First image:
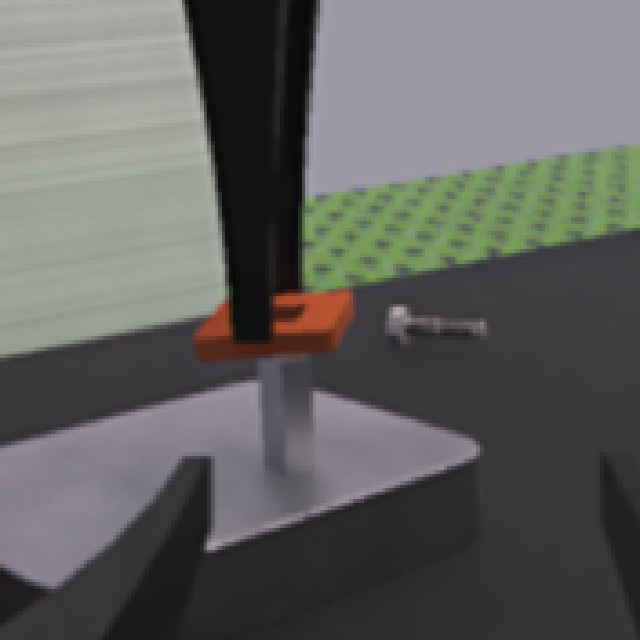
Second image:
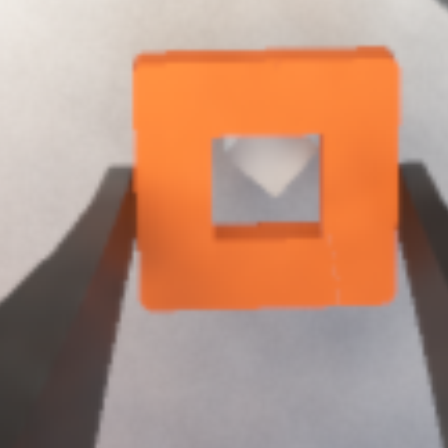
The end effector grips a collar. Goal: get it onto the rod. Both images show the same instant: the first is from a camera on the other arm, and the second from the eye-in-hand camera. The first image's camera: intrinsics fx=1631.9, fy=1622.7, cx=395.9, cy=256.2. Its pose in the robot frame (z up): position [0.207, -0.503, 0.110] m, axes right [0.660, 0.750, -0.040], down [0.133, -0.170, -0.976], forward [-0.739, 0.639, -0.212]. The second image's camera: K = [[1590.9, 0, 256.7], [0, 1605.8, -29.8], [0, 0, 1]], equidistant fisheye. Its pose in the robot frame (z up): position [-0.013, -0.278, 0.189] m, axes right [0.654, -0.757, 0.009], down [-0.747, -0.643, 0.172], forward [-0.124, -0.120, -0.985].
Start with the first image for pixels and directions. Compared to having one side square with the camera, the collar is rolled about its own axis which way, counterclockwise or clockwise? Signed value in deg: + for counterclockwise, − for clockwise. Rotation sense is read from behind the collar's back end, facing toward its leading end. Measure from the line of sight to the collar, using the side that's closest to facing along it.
-13
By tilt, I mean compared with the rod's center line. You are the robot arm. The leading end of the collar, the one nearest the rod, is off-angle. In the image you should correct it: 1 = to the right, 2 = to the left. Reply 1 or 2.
2
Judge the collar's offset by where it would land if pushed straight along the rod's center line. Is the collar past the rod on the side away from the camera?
Yes
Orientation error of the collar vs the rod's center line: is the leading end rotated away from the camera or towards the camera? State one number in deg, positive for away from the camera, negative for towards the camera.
+2
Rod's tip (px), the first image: (283, 356)
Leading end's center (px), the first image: (278, 336)
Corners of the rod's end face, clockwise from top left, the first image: (257, 357), (287, 349), (310, 356), (280, 364)
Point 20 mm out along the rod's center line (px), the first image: (278, 260)
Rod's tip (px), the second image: (272, 151)
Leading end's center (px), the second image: (264, 172)
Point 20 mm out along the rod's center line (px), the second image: (275, 209)
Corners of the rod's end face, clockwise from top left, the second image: (268, 103), (320, 147), (275, 197), (223, 154)
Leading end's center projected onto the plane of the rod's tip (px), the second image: (264, 161)
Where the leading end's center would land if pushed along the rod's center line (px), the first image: (279, 355)
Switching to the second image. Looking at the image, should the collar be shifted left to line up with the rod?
No
